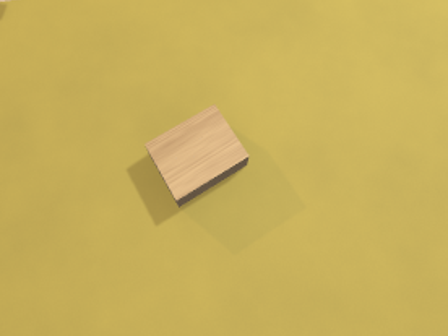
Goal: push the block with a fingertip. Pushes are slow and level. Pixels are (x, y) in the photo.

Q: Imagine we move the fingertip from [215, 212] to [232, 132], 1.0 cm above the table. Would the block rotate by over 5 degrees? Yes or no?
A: Yes
